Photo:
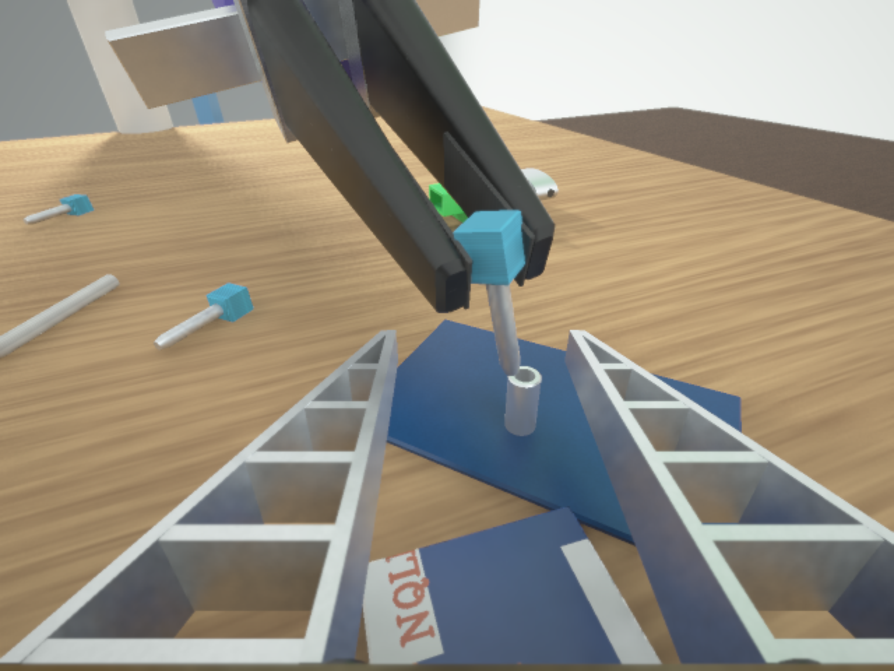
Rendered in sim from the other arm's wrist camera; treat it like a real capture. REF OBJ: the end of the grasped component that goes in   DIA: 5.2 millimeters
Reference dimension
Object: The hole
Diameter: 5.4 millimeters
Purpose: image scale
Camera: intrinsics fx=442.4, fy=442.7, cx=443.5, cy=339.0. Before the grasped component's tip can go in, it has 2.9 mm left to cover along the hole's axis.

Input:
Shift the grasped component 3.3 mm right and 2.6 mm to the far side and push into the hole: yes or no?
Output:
No. Swing the grasped component's upper end 10 deg right, pivoting on its tip. Then make that move, and guide it straight in.
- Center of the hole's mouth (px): (524, 375)
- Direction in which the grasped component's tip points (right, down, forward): [0.21, 0.82, 0.54]
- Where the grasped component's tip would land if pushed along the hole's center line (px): (511, 380)
